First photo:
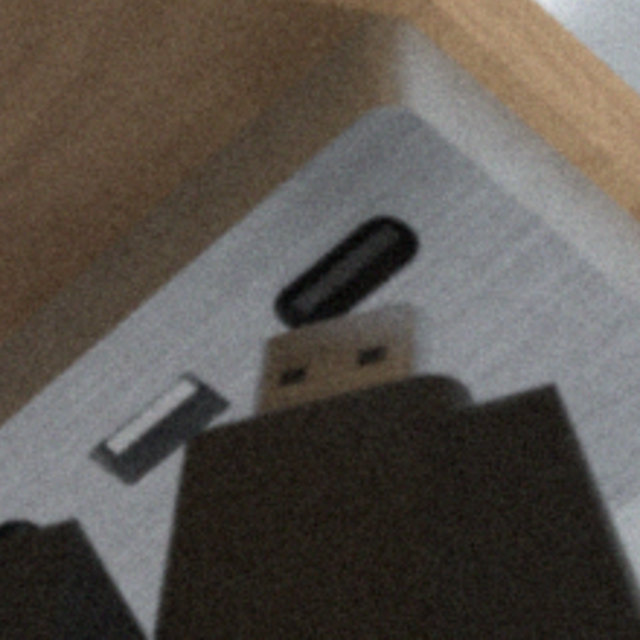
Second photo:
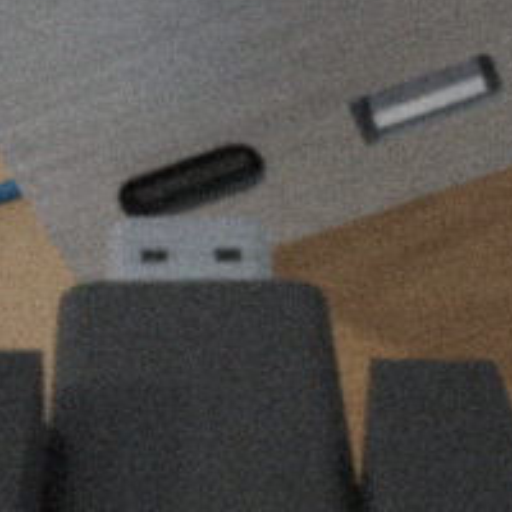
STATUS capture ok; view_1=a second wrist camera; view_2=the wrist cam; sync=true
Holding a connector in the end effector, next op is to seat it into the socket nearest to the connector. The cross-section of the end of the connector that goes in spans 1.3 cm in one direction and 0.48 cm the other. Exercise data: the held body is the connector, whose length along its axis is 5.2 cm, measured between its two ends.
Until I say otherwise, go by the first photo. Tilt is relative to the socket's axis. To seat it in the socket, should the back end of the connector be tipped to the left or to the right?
right
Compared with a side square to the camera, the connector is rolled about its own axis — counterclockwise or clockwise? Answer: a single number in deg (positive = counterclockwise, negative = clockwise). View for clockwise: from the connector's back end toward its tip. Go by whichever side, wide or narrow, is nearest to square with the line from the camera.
23
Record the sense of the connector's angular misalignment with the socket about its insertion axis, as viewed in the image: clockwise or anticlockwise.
clockwise
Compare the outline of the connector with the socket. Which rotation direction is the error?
Clockwise
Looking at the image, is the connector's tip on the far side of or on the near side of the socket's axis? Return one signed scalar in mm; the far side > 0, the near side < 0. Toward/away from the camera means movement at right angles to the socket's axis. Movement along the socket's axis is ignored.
0
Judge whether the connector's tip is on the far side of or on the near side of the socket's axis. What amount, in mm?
0 mm
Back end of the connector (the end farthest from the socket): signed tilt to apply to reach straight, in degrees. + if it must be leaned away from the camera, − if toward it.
-2°
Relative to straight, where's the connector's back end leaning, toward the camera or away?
It's leaning away from the camera.
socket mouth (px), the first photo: (345, 276)
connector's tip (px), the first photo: (346, 341)
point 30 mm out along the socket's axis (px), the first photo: (344, 590)
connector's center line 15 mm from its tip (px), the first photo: (338, 502)
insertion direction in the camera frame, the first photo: [0.03, -0.43, 0.90]
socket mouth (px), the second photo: (191, 183)
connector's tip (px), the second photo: (188, 238)
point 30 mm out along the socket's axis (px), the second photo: (183, 461)
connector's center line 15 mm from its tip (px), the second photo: (194, 372)
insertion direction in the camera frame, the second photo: [0.03, -0.44, 0.90]
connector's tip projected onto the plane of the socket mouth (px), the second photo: (190, 182)
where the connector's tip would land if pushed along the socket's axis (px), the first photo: (347, 277)
